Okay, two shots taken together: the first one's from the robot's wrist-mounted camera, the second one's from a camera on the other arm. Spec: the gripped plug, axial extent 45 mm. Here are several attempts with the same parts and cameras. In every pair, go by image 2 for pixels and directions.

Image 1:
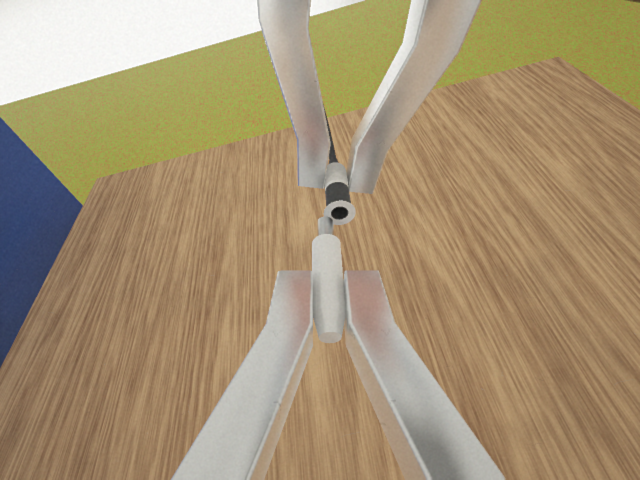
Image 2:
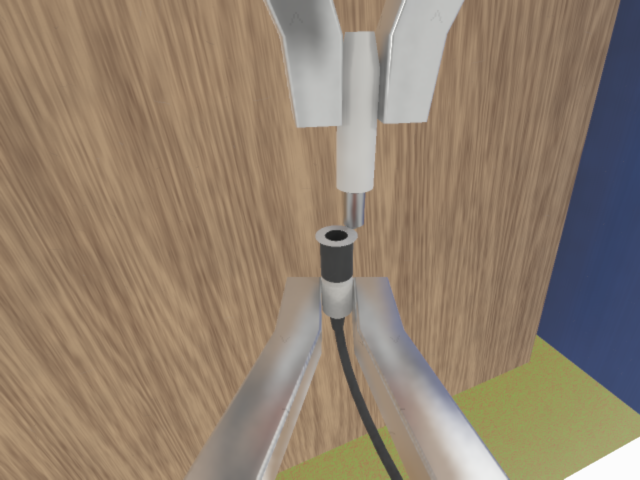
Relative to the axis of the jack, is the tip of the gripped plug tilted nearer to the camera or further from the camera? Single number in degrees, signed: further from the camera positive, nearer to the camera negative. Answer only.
-1.2
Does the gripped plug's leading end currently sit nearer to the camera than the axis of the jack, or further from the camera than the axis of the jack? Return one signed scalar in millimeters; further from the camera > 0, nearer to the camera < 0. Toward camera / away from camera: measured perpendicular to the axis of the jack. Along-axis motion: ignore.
+3.1
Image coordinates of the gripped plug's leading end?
(353, 225)
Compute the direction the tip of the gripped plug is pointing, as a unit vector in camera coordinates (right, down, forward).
[0.02, 0.87, 0.49]
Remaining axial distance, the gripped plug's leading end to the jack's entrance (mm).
1.2 mm

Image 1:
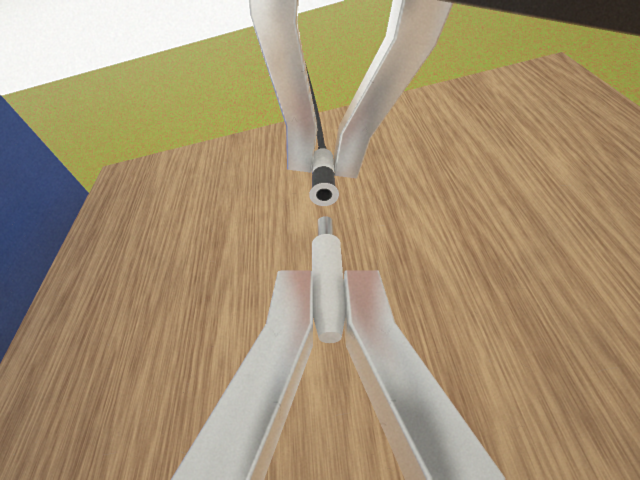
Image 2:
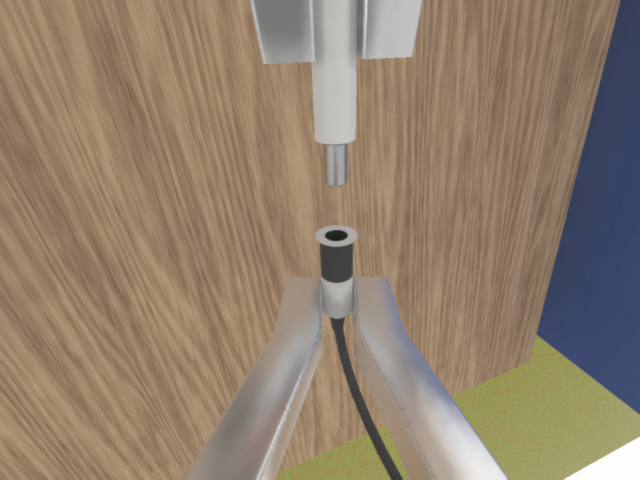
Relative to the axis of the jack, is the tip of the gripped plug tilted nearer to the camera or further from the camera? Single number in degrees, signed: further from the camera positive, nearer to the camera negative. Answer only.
0.0
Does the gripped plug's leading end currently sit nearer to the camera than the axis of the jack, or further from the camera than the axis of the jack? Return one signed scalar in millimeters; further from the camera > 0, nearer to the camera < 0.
0.0
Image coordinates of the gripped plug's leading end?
(335, 184)
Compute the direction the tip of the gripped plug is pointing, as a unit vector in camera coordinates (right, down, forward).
[0.03, 0.86, 0.51]
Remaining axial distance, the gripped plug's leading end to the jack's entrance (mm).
14.1 mm
